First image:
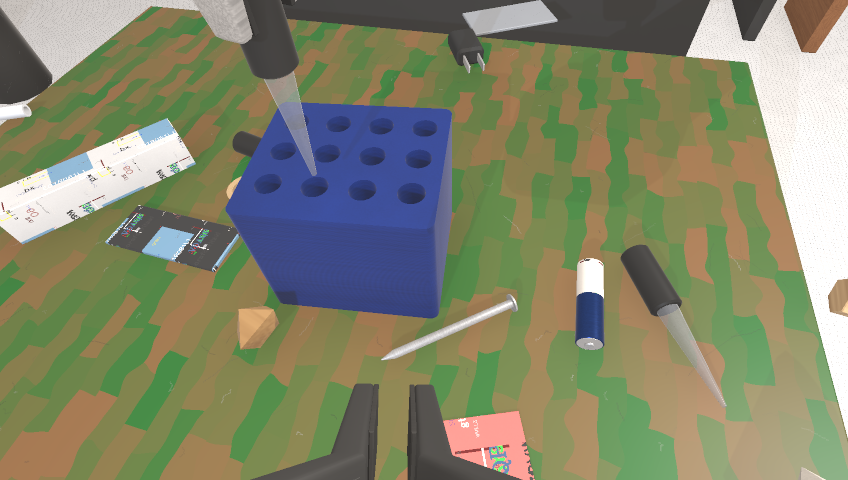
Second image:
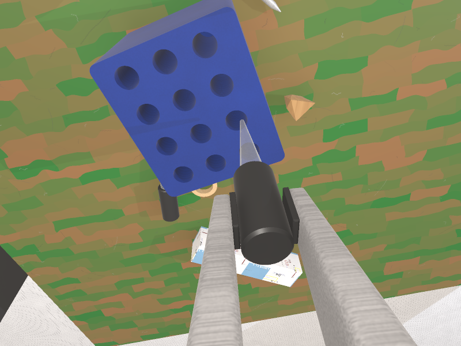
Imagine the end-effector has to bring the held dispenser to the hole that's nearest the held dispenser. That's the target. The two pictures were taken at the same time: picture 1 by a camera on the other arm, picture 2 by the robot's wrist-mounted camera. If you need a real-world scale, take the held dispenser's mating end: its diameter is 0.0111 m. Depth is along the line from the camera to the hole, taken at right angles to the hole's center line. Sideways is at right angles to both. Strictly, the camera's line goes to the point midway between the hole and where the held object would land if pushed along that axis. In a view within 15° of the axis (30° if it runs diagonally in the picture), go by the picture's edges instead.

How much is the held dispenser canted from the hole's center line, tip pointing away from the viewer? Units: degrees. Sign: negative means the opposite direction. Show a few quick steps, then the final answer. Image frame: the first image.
Tip at [314, 174]
50 mm back along its center line: [277, 72]
If it were straight, that would be at [280, 70]
The difference has a component of 1.3 px toward the viewer
At about 1.57 px/mm, that's 1.3 / 1.57 = 0.8 mm
Its back end leans asin(0.8 / 50) = 1° that way, so its tip points away from the viewer
Answer: 1

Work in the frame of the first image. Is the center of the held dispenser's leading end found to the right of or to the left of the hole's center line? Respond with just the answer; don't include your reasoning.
Right

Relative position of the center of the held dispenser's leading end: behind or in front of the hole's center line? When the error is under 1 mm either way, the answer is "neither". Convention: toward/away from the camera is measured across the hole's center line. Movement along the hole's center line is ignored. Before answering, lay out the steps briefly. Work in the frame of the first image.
The first image: tip at [314, 174], hole at [314, 186]
The second image: tip at [242, 121], hole at [236, 120]
Let g be the gap along the axis, d the offset away from the first image's camera, and s the offset to the right in the first image
s ≈ 1.7 mm
In the first image it looks 5.2 mm out along the axis: 0.73 g + 0.69 d = 5.2
In the second image it looks 3.0 mm across the axis (right is positive): -0.72 d - 0.69 s = 3.0
Solving: g = 12.6 mm, d = -5.8 mm
Answer: In front
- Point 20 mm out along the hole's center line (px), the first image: [303, 154]
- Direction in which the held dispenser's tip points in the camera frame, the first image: [0.06, 0.59, 0.81]
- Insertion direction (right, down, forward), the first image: [0.05, 0.61, 0.79]
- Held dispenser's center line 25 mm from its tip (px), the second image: [246, 143]
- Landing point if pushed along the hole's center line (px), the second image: [240, 111]
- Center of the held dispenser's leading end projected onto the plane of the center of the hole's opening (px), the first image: [321, 194]

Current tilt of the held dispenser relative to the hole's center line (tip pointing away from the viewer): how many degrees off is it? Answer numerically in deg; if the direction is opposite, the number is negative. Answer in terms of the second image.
0

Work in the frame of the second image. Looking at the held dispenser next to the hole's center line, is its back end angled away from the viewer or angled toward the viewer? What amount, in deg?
0 deg
